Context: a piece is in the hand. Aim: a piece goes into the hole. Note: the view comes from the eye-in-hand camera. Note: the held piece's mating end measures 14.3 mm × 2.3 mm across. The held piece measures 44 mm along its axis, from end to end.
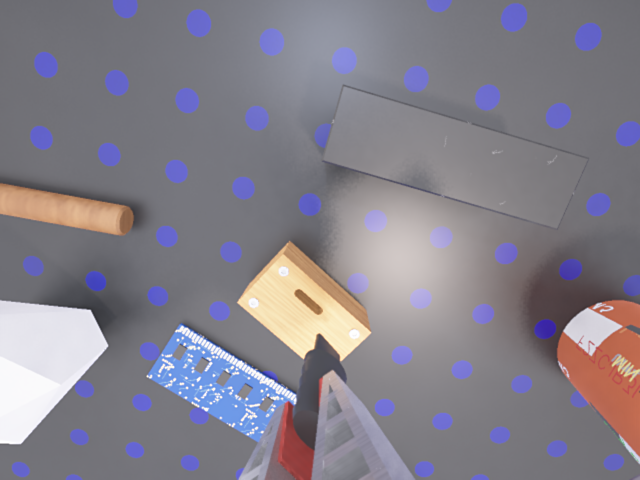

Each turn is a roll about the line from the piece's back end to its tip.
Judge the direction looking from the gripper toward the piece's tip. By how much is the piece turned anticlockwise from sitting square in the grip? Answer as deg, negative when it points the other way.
1
